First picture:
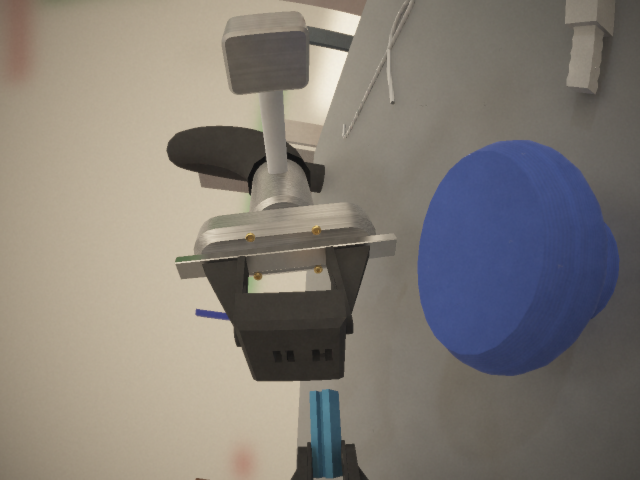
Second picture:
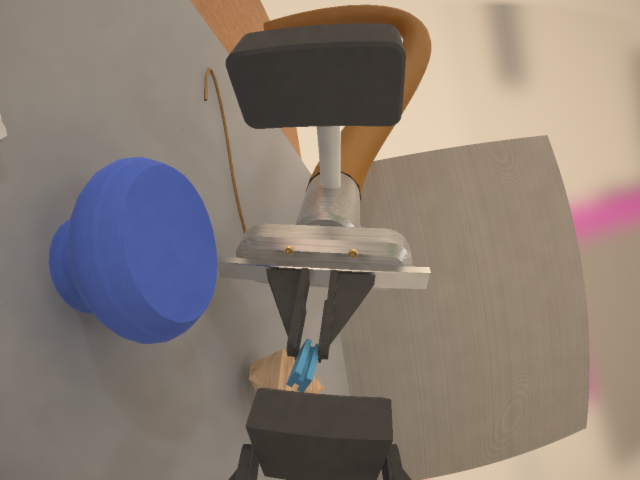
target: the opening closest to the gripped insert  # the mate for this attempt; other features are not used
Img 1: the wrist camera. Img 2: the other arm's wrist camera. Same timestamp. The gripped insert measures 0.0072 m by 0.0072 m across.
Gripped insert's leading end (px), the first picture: (324, 391)
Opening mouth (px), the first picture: (322, 355)
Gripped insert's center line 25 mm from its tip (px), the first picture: (327, 464)
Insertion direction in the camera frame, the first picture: [-0.04, -0.55, 0.83]
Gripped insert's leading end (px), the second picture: (298, 382)
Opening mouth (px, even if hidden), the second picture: (291, 416)
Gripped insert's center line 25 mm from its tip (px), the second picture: (308, 352)
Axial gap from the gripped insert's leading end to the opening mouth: 1.53 cm
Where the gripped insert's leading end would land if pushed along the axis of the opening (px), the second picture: (291, 416)
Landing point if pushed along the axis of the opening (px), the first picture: (322, 355)

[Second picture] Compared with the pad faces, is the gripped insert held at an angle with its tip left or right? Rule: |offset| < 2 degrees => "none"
none

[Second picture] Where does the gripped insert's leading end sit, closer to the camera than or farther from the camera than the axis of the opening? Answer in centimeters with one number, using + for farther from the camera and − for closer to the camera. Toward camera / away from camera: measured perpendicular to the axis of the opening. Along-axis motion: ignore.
0.00

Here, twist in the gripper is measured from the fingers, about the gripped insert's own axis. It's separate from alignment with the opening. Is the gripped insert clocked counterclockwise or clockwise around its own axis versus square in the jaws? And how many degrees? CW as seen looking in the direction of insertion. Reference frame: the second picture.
Counterclockwise, 29 degrees

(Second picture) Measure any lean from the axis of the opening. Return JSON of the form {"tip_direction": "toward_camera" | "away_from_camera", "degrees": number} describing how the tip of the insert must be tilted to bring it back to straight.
{"tip_direction": "away_from_camera", "degrees": 19}

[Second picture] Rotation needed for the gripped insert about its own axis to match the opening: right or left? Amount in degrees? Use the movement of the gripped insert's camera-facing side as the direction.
Left, 29 degrees
